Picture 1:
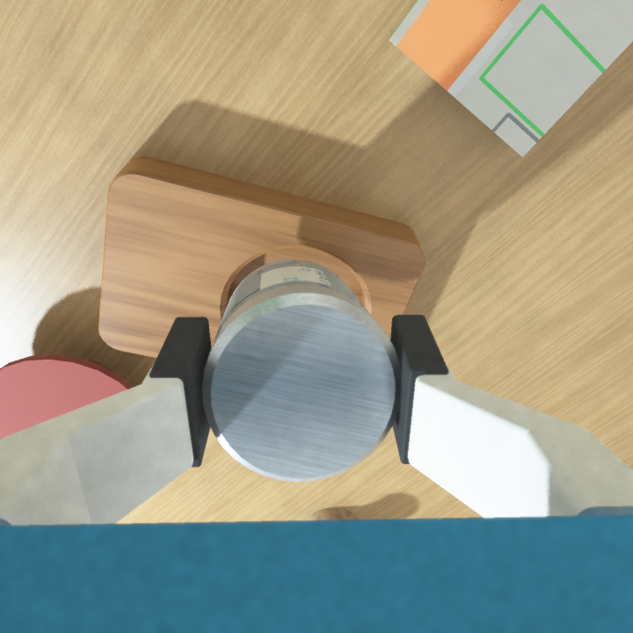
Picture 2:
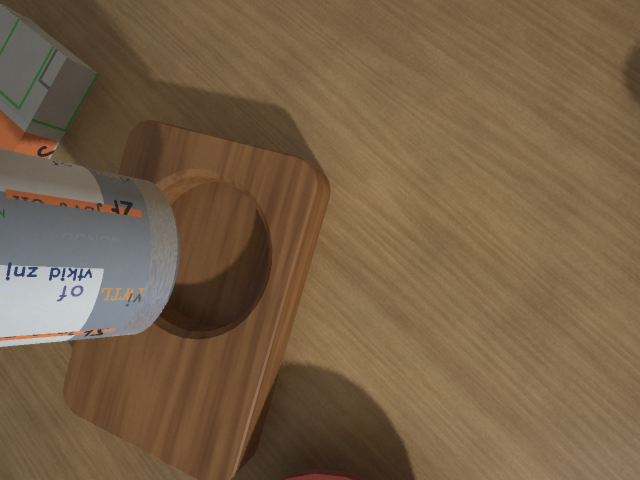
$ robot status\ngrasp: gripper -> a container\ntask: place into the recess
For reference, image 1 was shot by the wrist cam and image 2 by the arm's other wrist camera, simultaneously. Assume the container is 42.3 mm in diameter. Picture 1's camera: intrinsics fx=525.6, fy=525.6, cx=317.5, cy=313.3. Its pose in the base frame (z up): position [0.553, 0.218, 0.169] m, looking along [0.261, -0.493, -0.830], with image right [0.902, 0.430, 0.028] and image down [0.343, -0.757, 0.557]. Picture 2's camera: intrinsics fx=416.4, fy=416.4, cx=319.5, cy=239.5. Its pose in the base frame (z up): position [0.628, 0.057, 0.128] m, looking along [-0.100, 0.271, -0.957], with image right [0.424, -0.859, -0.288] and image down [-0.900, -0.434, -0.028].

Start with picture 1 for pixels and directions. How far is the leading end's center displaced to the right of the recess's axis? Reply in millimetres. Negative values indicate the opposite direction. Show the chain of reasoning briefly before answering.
Leading end at (292, 324), recess at (296, 313)
Gap along the axis ≈ 16.2 mm
Pushed straight in, it lands at (292, 297)
Its miss has a component of 3.4 px left
Scale that way ≈ 2.89 px/mm
Offset = 3.4 / 2.89 = 1.2 mm
So: -1.2
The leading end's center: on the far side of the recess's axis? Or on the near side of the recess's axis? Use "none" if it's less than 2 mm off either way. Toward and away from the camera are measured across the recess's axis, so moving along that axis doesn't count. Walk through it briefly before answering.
Picture 1: leading end at (292, 324), recess at (296, 313)
Picture 2: leading end at (139, 256), recess at (193, 253)
Let g be the gap along the axis, d the offset away from picture 1's camera, and s the offset to the right in picture 1
s ≈ -1.2 mm
In picture 1 it looks 3.5 mm out along the axis: 0.56 g + 0.83 d = 3.5
In picture 2 it looks 14.5 mm out along the axis: 0.55 g - 0.83 d - 0.05 s = 14.5
Solving: g = 16.2 mm, d = -6.7 mm
So: Near side
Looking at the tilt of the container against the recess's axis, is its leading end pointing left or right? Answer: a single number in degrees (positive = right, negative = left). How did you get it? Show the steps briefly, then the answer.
Leading end at (292, 324)
50 mm back along its center line: (301, 378)
If it were straight, that would be at (289, 444)
The difference has a component of 10.6 px right
At about 4.31 px/mm, that's 10.6 / 4.31 = 2.5 mm
Its rear end leans asin(2.5 / 50) = 3° that way, so its leading end points left
So: -3
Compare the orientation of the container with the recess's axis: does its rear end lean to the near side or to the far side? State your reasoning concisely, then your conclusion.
If it were straight, the container would be seen about 35° from end-on
It's seen about 14° from end-on
Its rear end leans 35 - 14 = 21° to the near side, so its leading end points to the far side
So: Near side
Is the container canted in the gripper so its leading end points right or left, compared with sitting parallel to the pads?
Left
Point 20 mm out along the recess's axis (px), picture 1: (295, 348)
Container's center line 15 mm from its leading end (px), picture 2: (82, 253)
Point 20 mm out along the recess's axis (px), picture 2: (149, 253)
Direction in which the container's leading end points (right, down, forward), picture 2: [0.61, 0.09, 0.79]
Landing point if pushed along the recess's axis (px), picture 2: (175, 256)
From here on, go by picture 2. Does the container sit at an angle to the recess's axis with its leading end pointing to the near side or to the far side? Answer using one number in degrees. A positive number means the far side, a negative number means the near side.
-21
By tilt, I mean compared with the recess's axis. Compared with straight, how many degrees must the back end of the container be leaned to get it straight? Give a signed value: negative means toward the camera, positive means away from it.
-21°
